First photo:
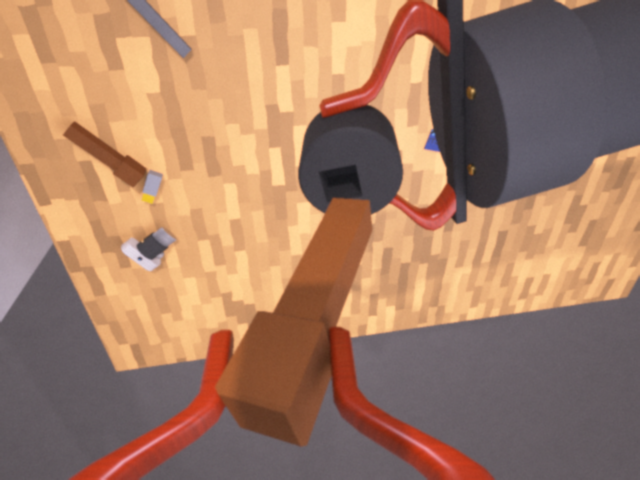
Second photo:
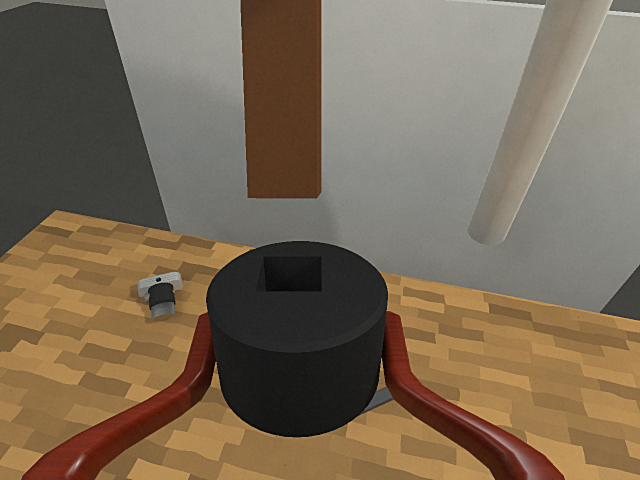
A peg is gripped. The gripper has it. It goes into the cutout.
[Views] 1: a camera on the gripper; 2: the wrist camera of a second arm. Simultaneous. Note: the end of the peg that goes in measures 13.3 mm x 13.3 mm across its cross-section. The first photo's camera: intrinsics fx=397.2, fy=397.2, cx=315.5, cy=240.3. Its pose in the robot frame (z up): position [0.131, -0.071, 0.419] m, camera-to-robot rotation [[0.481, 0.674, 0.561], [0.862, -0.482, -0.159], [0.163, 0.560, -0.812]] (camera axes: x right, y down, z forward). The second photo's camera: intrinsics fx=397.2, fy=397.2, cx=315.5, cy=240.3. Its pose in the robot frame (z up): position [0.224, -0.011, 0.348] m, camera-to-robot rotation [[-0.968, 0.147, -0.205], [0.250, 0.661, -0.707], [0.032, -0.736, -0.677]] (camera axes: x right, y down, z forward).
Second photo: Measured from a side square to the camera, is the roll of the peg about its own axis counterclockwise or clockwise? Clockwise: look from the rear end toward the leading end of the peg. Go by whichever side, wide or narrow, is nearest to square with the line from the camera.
Clockwise
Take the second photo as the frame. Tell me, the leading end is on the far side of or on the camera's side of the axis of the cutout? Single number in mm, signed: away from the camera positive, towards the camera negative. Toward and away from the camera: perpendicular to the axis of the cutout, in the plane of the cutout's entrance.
-5
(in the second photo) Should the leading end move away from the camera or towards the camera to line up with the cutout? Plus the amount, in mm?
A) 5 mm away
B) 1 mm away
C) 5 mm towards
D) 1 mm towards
A
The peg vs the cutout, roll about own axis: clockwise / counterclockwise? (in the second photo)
Clockwise
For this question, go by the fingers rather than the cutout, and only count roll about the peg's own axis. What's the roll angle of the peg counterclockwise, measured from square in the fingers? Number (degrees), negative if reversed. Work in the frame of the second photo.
12
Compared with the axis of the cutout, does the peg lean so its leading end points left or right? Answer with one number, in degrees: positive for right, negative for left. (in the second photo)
-1
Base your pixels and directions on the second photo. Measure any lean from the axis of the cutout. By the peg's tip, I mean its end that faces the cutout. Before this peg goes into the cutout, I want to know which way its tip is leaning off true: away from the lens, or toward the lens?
Toward the lens
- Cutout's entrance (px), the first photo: (340, 184)
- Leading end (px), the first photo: (353, 214)
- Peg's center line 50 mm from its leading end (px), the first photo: (303, 325)
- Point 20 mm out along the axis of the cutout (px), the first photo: (340, 212)
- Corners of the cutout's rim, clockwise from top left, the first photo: (318, 171), (355, 164), (362, 196), (327, 202)
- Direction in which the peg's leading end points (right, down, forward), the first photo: [0.34, -0.66, 0.68]
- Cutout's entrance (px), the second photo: (290, 272)
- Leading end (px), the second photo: (287, 195)
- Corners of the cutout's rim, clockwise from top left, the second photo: (263, 256), (321, 256), (322, 291), (255, 291)
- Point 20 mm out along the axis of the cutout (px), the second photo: (287, 197)
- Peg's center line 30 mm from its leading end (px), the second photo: (284, 37)
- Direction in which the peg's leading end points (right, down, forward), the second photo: [0.00, 0.98, 0.21]
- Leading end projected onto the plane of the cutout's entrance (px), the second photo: (290, 283)
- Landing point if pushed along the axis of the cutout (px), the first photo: (351, 181)
